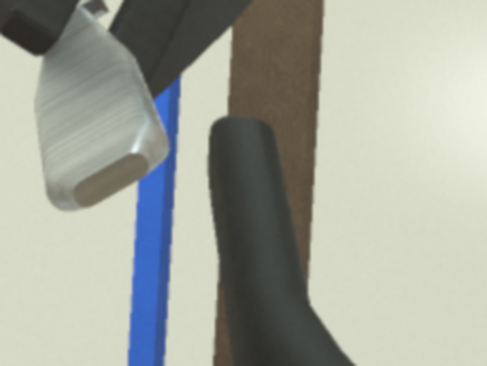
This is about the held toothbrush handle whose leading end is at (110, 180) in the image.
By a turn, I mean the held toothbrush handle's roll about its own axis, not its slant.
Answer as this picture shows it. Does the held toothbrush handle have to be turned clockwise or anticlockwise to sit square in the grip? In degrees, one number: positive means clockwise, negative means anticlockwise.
-27

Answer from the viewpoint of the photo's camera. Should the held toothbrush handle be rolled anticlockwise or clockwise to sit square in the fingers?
Anticlockwise

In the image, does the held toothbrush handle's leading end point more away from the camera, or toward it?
Toward
